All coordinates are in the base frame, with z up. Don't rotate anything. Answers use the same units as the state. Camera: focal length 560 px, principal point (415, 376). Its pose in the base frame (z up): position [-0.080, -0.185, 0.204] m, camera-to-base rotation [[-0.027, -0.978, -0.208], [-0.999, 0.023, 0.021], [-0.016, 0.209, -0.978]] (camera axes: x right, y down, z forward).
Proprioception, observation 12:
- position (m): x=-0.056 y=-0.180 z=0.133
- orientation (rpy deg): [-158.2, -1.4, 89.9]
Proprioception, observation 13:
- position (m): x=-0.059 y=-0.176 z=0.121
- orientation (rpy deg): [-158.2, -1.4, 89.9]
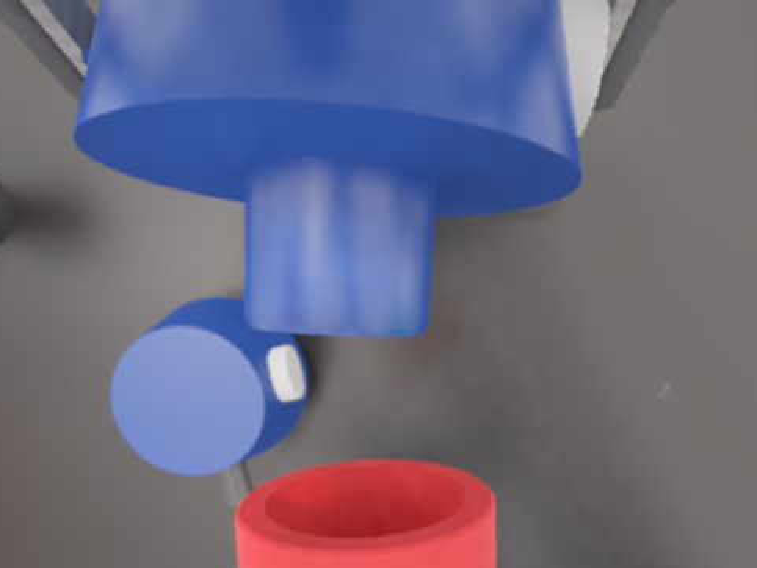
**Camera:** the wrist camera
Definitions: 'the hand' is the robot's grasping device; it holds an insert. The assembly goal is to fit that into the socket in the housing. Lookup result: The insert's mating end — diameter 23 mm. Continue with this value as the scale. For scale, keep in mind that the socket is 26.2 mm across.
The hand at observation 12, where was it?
x=-0.056 y=-0.180 z=0.133
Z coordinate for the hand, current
0.121 m
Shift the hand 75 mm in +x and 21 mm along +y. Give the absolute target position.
x=0.016 y=-0.155 z=0.121
